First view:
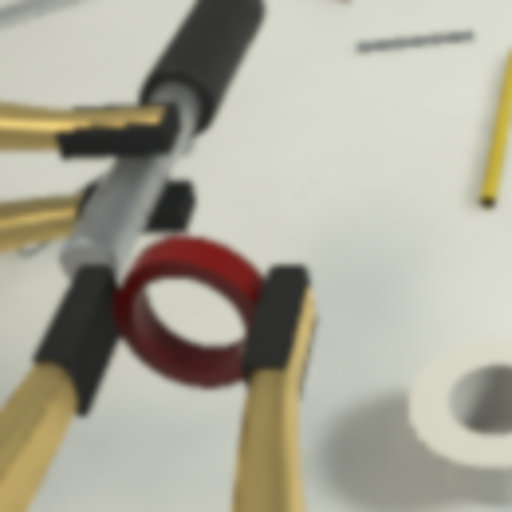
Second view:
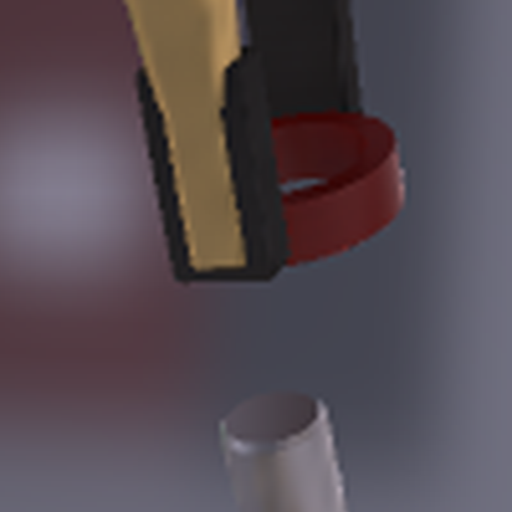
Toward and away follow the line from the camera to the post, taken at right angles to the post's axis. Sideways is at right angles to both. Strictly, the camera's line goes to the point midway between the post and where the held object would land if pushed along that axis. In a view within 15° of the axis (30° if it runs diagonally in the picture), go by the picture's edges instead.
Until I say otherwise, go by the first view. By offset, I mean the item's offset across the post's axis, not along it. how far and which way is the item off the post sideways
19 mm right
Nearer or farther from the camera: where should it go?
farther
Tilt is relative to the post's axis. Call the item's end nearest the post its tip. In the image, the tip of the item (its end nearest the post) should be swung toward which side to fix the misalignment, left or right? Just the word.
left
